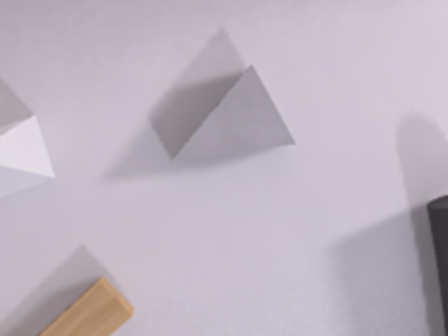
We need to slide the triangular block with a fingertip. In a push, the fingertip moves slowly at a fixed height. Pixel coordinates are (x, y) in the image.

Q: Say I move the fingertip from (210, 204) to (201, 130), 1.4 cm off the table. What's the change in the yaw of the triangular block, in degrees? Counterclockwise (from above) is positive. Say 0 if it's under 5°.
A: -30

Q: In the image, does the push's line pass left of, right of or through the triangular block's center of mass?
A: Left of it
